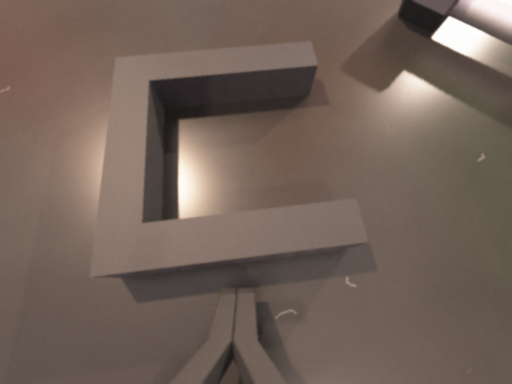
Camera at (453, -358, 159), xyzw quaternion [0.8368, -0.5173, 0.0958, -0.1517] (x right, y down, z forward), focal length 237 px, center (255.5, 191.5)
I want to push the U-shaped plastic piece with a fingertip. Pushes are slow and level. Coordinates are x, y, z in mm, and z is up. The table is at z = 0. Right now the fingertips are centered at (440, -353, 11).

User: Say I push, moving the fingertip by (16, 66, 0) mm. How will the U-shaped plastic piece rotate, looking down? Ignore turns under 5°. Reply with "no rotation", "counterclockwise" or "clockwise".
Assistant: clockwise

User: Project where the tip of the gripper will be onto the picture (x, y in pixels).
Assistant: (158, 222)

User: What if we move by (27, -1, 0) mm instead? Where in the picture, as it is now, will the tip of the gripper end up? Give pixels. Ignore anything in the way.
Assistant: (259, 255)

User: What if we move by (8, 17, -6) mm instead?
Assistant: (219, 271)
